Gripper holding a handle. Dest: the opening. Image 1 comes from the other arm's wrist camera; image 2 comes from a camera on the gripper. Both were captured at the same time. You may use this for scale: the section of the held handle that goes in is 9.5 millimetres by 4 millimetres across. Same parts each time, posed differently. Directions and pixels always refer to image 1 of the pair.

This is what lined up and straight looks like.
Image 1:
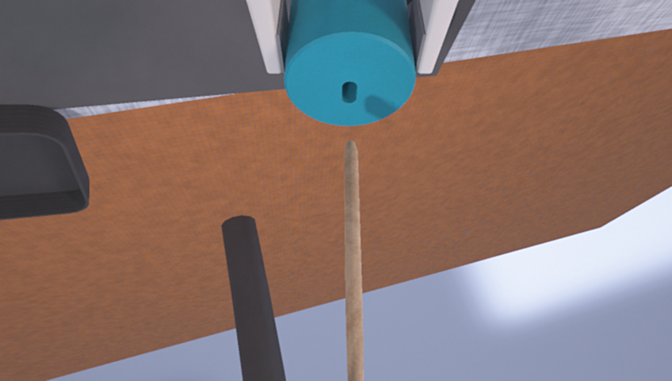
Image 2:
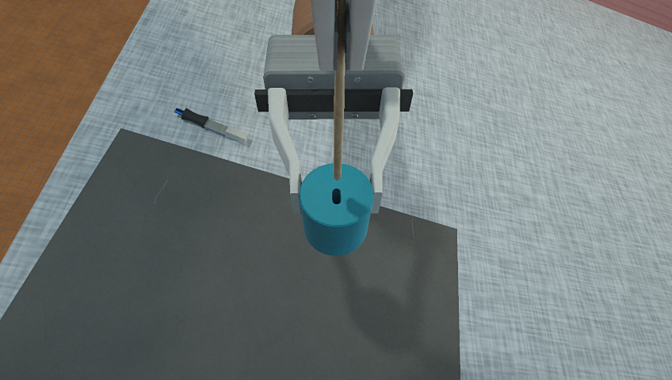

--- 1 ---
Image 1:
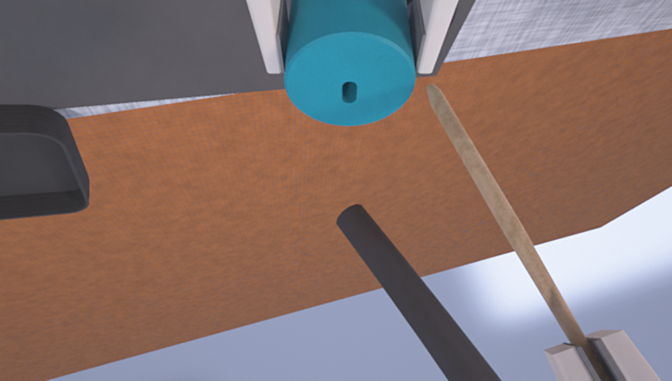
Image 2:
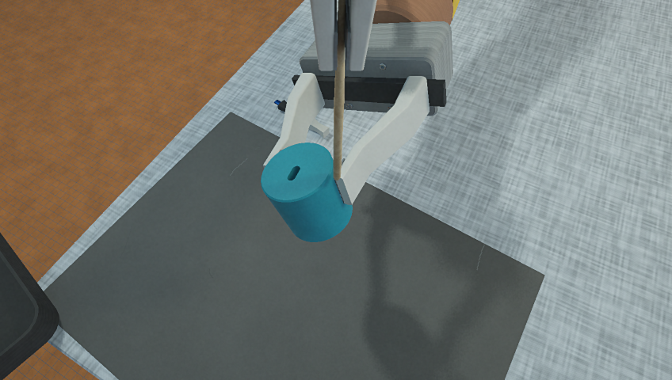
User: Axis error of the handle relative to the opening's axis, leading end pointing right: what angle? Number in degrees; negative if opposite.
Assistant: -18
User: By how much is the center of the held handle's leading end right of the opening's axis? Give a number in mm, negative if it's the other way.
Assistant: 26.7

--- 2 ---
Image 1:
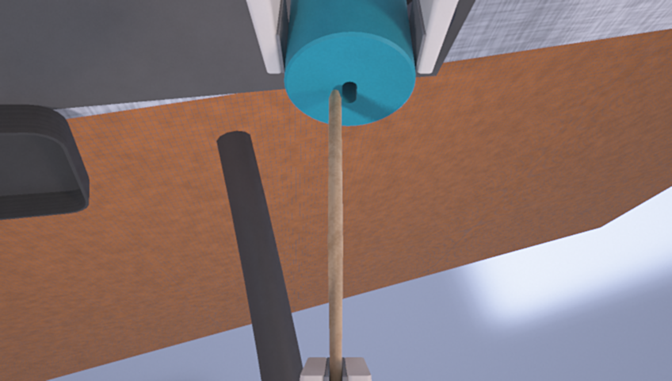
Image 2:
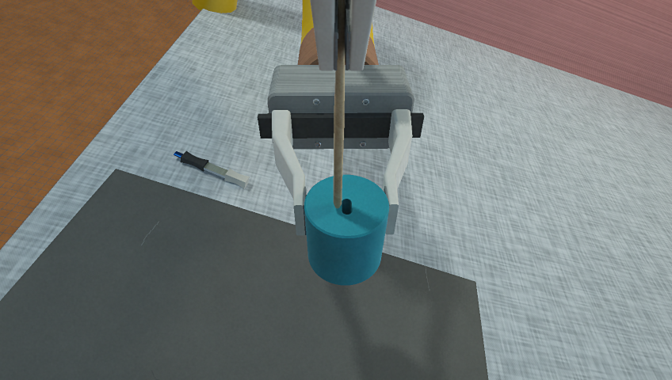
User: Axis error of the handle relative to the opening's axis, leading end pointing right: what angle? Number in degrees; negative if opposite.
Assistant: 0
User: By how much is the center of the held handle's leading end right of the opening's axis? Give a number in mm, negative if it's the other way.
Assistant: -4.8

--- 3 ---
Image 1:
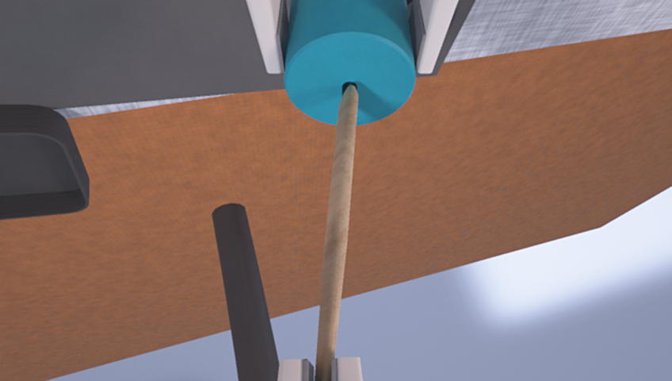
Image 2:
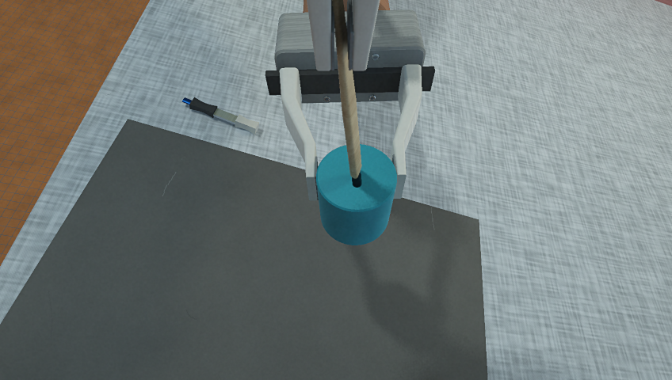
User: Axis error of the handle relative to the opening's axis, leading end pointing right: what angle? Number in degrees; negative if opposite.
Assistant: 5
